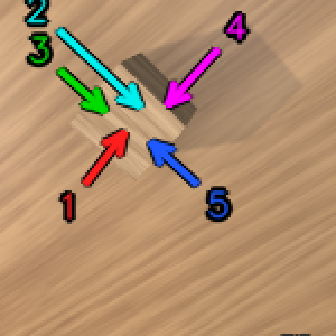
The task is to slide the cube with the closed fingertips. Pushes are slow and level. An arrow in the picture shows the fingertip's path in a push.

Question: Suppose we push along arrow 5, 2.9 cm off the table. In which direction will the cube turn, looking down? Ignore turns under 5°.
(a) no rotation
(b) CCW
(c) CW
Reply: a
